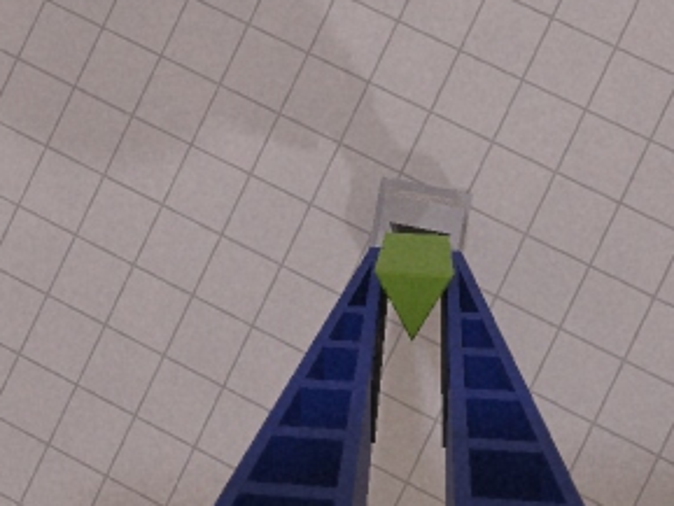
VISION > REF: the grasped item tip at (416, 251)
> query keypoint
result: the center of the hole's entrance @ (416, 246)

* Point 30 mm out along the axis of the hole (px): (414, 272)
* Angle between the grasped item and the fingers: 18.3°
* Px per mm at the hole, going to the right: 4.5
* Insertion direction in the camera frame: [0.09, 0.03, 1.00]
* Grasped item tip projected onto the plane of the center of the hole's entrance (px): (416, 245)
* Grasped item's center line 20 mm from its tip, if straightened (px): (414, 270)
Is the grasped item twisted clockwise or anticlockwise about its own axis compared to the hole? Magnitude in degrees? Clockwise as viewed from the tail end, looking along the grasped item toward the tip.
8.6° anticlockwise
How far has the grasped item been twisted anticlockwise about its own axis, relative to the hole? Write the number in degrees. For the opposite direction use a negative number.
8.6
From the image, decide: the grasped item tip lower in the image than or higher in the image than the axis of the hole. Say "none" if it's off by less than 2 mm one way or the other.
none
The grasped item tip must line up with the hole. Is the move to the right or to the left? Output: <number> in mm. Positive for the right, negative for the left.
0
